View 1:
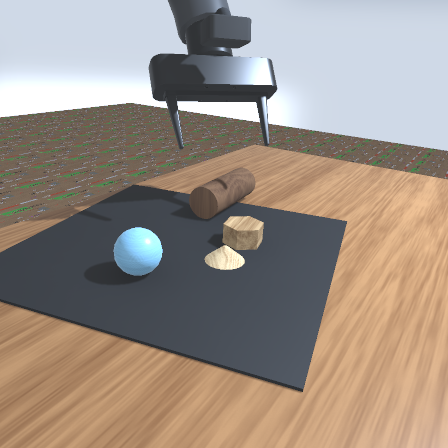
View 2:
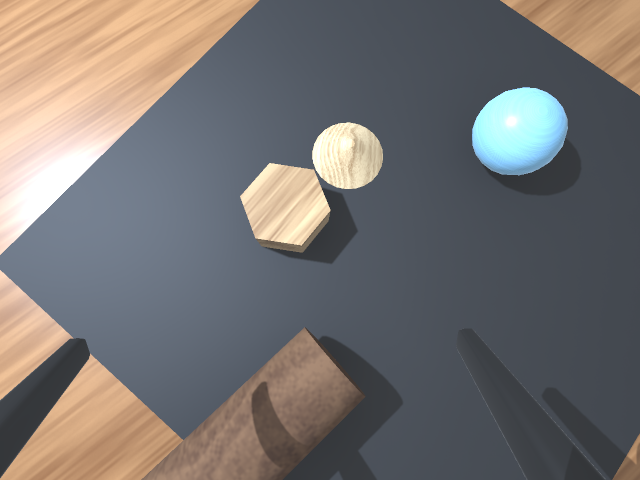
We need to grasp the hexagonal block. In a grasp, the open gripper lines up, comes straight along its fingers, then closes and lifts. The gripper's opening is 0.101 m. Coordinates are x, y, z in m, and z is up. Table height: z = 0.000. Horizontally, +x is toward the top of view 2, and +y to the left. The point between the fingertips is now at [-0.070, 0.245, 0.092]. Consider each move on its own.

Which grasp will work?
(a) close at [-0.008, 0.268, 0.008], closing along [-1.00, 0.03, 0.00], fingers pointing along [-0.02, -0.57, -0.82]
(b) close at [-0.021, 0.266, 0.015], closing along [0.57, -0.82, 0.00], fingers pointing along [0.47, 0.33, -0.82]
(b)

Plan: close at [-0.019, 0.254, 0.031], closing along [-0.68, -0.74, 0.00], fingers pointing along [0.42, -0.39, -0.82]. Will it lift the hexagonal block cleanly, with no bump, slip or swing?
No

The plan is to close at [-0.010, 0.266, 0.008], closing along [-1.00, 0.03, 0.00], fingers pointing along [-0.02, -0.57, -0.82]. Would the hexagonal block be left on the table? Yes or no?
Yes

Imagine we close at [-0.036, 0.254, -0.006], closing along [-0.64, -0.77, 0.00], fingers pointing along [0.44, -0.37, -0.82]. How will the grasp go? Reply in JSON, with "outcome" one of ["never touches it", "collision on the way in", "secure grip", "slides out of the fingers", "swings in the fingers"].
{"outcome": "collision on the way in"}
